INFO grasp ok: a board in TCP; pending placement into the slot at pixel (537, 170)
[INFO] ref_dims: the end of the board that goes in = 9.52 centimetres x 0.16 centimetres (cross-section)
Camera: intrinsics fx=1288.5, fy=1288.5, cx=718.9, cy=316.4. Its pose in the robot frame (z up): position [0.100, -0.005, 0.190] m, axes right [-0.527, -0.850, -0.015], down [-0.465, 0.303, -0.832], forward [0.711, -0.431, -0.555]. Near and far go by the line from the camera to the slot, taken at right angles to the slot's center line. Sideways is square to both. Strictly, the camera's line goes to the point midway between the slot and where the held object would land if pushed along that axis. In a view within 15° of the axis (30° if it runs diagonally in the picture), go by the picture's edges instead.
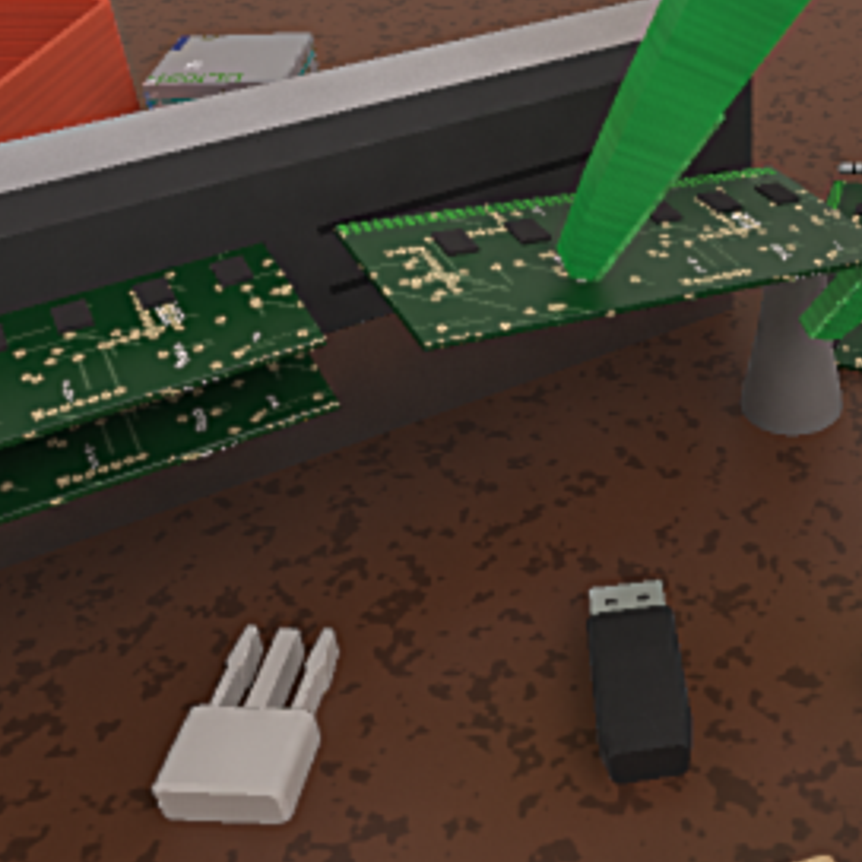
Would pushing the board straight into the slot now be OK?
No. Turn the board 9° counterclockwise, as seen from its tail end. Shift the board 0.9 mm down in the image and 5.7 mm farther from the camera. Then push it straight in.

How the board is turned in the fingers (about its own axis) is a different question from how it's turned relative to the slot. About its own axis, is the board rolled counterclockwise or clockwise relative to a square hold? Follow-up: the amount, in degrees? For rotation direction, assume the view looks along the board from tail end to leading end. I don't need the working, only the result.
23° counterclockwise

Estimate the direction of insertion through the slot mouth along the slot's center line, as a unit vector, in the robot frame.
[1.00, 0.00, 0.00]

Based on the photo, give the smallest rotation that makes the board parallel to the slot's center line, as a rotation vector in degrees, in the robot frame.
[0, -1, 0]

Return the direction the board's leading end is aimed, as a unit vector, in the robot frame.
[1.00, 0.00, -0.01]

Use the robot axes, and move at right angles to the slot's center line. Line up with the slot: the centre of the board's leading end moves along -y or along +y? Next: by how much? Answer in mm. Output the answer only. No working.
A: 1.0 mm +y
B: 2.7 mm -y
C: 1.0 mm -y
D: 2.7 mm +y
B

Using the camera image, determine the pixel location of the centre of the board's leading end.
(572, 196)

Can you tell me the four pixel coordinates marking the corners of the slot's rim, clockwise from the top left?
(326, 224), (719, 115), (719, 123), (328, 233)

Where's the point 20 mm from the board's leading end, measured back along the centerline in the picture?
(620, 238)

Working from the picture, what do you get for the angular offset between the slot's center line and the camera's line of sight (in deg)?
34

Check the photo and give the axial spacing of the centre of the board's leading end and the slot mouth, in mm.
23.5

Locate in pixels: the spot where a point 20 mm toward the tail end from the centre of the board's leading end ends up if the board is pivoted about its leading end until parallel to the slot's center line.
(620, 239)

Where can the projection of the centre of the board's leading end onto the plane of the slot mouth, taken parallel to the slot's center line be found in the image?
(523, 152)
